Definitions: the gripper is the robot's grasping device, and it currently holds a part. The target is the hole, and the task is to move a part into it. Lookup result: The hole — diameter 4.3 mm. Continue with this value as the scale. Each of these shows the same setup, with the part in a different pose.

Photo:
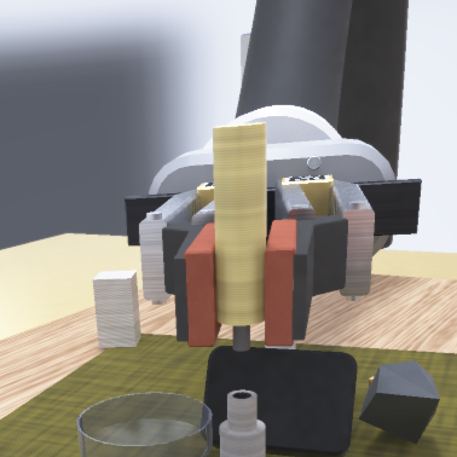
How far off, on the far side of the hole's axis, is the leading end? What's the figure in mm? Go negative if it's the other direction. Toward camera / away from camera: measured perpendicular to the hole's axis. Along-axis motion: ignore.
0.0
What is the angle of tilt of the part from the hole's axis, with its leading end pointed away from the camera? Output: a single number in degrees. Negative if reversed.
0.0
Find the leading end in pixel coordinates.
[241, 348]
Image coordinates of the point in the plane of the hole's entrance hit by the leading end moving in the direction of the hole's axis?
[242, 395]
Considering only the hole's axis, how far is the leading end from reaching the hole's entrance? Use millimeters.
11.8 mm

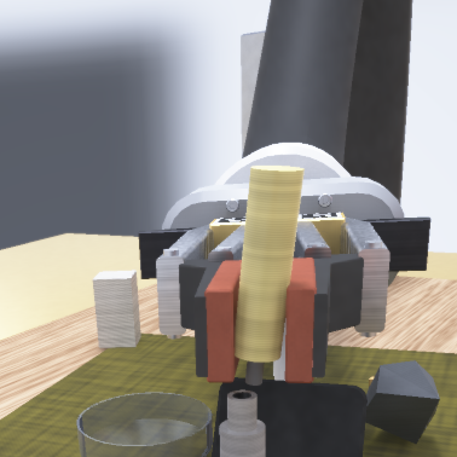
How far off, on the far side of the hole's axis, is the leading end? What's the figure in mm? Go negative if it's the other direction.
0.6
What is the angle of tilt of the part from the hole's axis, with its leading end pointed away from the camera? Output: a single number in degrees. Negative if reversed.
0.5
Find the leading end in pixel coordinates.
[253, 382]
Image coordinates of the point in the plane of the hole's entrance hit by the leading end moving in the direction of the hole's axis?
[253, 394]
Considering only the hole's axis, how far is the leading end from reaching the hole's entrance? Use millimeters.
3.0 mm

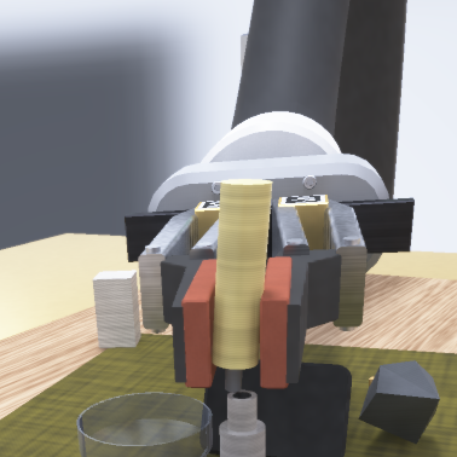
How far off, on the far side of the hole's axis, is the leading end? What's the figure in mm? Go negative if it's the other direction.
3.6
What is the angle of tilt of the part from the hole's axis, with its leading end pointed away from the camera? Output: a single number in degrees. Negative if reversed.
0.4
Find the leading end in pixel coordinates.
[232, 389]
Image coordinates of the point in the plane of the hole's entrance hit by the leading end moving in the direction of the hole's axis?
[232, 390]
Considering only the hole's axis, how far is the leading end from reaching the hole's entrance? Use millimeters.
0.3 mm

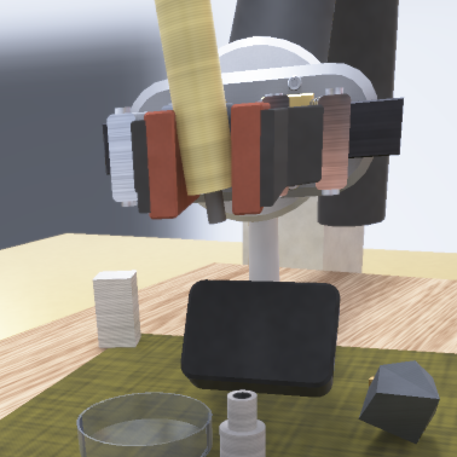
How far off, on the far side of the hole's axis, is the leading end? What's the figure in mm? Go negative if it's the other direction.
4.2
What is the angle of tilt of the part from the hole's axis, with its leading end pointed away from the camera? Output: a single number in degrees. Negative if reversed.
-0.6
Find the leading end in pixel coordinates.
[217, 222]
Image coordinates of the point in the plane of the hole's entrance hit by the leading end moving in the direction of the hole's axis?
[221, 389]
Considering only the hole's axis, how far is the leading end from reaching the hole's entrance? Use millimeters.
40.3 mm
